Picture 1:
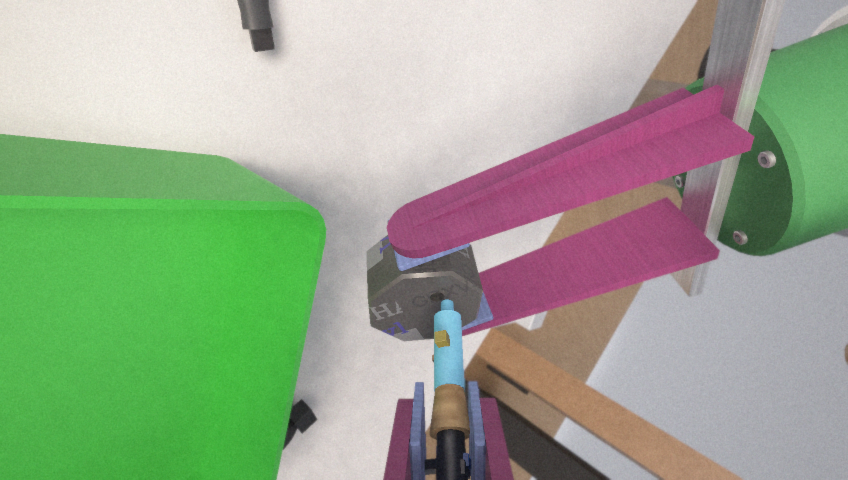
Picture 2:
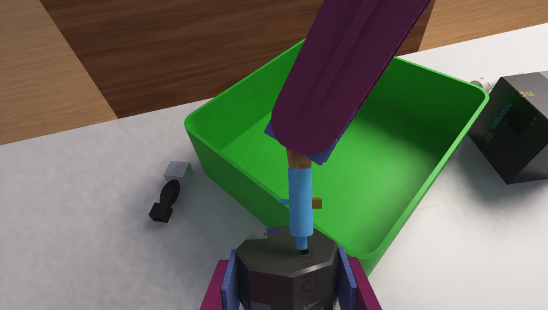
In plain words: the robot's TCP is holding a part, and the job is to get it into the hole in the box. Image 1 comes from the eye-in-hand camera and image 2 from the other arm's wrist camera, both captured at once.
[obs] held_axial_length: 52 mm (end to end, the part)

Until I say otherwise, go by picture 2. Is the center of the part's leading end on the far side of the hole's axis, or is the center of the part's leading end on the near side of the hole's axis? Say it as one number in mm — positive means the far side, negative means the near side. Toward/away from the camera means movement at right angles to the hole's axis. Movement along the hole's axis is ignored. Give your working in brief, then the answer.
Picture 2: tip at x=301, y=247, hole at x=302, y=251
Picture 1: tip at x=447, y=303, hole at x=437, y=297
Let g be the gap along the axis, d the offset away from picture 2's camera, and s the offset to the right in picture 2
s ≈ -0.5 mm
In picture 2 it looks 1.2 mm out along the axis: 0.88 g + 0.47 d = 1.2
In picture 1 it looks 2.8 mm across the axis (right is positive): -0.99 d - 0.11 s = 2.8
Solving: g = 2.8 mm, d = -2.8 mm
Answer: -2.8
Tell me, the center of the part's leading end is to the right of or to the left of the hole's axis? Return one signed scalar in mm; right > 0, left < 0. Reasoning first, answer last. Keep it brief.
Tip at x=301, y=247, hole at x=302, y=251
Gap along the axis ≈ 2.8 mm
Pushed straight in, it lands at x=301, y=255
Its miss has a component of 1.4 px left
Scale that way ≈ 2.77 px/mm
Offset = 1.4 / 2.77 = 0.5 mm
Answer: -0.5
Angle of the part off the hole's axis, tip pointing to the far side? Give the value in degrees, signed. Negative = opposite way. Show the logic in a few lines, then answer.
If it were straight, the part would be seen about 62° from end-on
It's seen about 70° from end-on
Its rear end leans 70 - 62 = 8° to the far side, so its tip points to the near side
Answer: -8
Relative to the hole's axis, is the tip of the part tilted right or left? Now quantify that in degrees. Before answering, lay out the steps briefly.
Tip at x=301, y=247
30 mm back along its center line: x=299, y=164
If it were straight, that would be at x=298, y=165
The difference has a component of 1.2 px right
At about 2.9 px/mm, that's 1.2 / 2.9 = 0.4 mm
Its rear end leans asin(0.4 / 30) = 1° that way, so its tip points left
Answer: left, 1°
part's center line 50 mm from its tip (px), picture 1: x=451, y=476
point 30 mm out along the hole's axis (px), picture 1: x=451, y=385
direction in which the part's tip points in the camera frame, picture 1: [0.01, -0.73, 0.69]
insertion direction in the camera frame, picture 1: [-0.11, -0.71, 0.69]
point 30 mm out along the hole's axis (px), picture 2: x=300, y=171
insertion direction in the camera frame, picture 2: [0.05, 0.99, 0.16]
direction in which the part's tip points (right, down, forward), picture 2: [0.02, 1.00, 0.04]
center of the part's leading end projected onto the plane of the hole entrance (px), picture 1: x=445, y=295
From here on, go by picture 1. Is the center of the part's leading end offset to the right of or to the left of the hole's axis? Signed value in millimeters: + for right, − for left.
2.8
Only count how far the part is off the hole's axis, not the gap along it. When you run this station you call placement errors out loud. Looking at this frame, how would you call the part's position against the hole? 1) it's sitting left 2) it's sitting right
2
